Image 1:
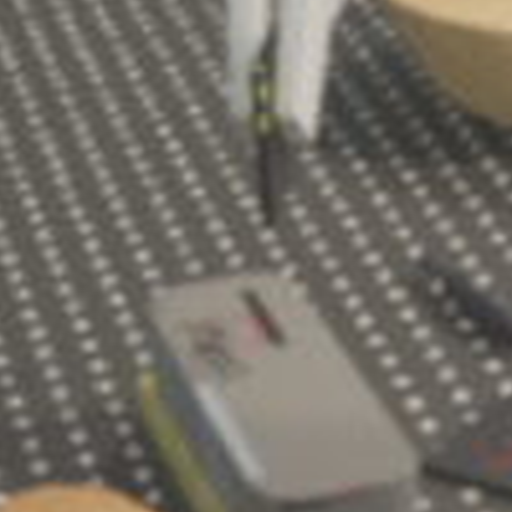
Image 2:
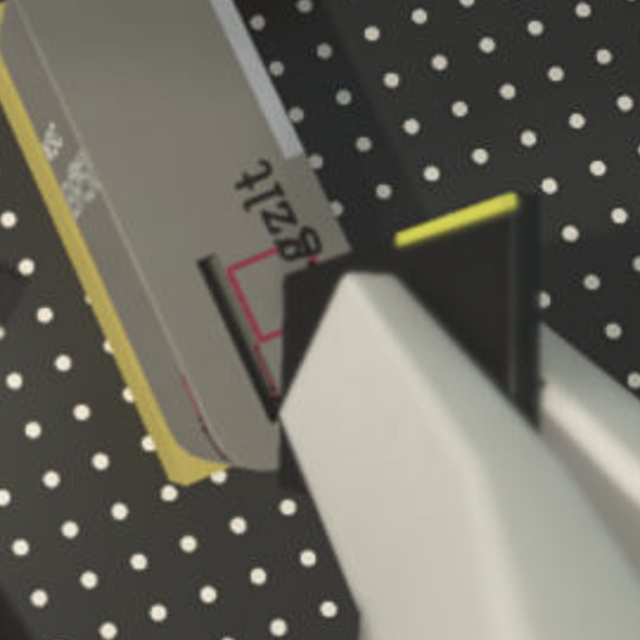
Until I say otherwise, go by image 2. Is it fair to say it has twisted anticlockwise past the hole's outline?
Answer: No
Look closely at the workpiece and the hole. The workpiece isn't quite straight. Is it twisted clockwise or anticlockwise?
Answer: clockwise
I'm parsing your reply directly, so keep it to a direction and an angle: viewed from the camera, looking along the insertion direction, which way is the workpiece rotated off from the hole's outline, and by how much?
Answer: clockwise 27°
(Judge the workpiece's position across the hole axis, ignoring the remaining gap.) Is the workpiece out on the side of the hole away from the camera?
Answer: No
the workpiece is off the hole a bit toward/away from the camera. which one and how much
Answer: toward, 5 mm
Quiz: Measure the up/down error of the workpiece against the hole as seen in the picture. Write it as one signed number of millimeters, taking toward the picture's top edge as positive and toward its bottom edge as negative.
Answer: -6 mm
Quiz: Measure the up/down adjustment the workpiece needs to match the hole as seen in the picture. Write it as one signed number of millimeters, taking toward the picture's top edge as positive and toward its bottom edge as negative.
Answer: +6 mm
